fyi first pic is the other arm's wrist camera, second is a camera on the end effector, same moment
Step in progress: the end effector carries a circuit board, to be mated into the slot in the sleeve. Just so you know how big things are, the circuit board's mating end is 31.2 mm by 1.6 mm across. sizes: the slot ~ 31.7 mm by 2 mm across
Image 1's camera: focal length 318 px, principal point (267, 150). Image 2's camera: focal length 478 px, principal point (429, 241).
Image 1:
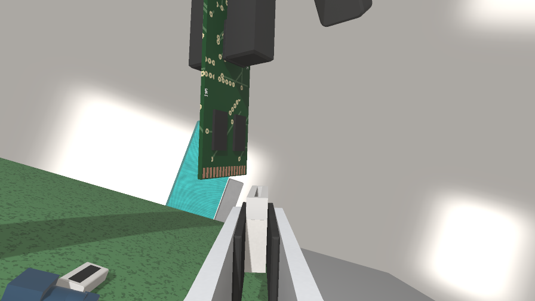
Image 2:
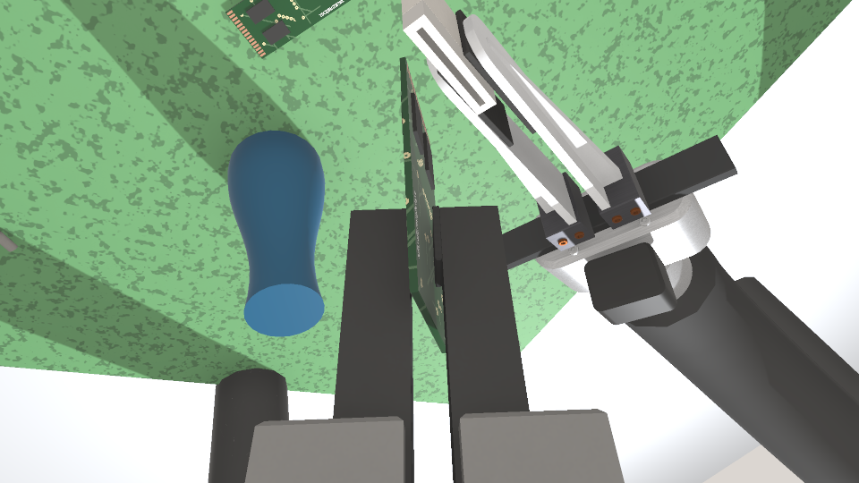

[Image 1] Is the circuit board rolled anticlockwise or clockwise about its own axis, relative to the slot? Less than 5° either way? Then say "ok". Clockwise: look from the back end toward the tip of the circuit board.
clockwise

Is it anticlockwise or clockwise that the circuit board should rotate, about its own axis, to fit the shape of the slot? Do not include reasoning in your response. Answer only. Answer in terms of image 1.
anticlockwise
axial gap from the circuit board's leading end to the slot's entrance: 5 mm
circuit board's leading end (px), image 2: (416, 103)
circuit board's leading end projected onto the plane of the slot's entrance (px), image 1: (224, 189)

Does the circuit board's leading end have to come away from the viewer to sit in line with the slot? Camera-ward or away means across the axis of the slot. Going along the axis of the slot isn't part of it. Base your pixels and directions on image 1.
no

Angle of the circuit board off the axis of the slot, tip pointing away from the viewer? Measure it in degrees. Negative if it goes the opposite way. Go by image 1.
0.0
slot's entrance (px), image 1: (258, 190)
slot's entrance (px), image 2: (453, 70)
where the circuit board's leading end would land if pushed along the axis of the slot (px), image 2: (415, 92)

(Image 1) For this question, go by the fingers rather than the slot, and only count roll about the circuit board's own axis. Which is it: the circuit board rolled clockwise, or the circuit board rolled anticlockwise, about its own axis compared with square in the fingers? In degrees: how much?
11.1° anticlockwise
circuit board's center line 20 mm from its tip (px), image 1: (226, 124)
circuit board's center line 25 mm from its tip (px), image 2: (420, 167)
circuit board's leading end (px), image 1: (224, 176)

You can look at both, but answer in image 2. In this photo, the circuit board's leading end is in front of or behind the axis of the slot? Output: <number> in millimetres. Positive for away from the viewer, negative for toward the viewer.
+6
